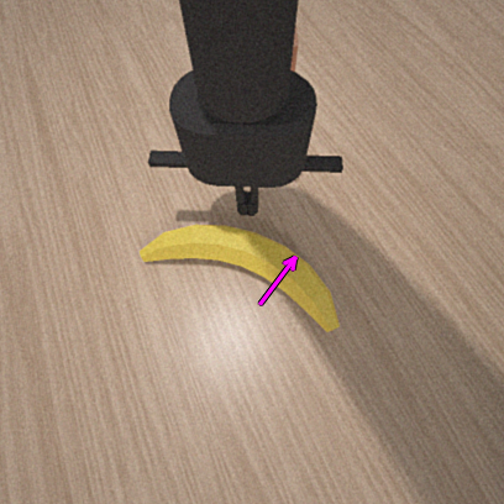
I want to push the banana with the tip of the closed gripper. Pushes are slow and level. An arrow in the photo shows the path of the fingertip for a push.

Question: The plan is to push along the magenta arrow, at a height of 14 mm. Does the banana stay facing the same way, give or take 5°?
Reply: No
